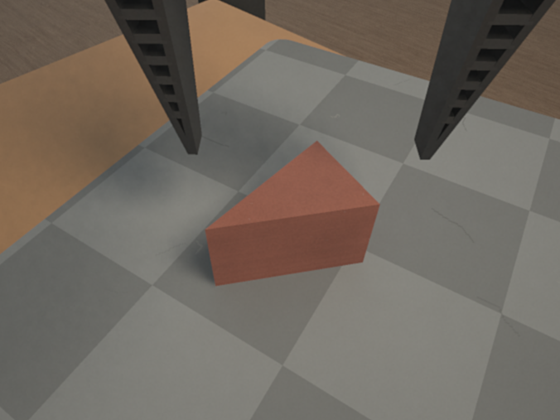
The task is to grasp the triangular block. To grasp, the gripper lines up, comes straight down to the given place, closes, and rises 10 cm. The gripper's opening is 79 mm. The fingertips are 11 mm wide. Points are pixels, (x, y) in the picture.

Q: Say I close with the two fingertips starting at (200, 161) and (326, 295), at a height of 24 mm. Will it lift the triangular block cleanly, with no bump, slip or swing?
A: Yes.
